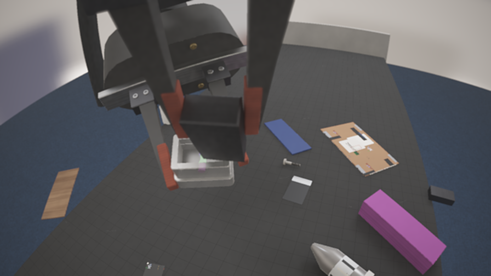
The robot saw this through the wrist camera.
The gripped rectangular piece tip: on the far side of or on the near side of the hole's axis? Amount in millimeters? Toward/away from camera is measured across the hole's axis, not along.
4 mm to the near side

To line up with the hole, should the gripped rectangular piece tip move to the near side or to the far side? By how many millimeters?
4 mm to the far side

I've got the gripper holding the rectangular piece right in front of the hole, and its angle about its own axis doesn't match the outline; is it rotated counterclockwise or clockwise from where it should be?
It's rotated 9° clockwise from where it should be.

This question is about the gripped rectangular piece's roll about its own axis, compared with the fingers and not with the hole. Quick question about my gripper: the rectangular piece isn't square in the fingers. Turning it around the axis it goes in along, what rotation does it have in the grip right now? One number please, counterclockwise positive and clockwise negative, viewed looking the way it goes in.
-9°

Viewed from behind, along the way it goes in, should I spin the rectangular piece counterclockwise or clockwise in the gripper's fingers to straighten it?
counterclockwise

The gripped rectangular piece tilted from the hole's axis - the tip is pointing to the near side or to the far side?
far side

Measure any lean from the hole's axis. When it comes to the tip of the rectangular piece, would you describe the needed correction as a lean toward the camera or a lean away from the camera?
Toward

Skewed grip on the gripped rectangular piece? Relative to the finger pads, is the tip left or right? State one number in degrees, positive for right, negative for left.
+4

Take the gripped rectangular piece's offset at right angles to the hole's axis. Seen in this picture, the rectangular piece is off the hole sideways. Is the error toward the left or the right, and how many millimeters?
Toward the right, 13 mm

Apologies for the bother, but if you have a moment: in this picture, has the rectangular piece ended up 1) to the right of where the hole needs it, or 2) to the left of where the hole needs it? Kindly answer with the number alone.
1

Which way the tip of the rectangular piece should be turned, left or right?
It should be turned to the left.

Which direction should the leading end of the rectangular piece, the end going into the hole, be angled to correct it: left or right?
left

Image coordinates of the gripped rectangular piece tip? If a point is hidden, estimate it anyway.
x=225, y=150

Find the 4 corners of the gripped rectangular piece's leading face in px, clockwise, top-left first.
x=207, y=139, x=245, y=142, x=243, y=161, x=205, y=158

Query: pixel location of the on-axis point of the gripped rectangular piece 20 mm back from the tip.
x=219, y=136

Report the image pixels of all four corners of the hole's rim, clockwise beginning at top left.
x=178, y=139, x=222, y=136, x=223, y=161, x=176, y=163

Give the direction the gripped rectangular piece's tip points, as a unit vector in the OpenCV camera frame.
[0.04, 0.36, 0.93]

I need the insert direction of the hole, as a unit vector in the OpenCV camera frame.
[-0.01, 0.53, 0.85]

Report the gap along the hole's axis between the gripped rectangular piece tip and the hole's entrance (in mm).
1

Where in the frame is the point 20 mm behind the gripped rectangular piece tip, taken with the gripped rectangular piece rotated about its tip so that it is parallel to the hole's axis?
x=222, y=128

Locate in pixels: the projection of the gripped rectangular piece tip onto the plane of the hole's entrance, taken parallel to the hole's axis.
x=225, y=151
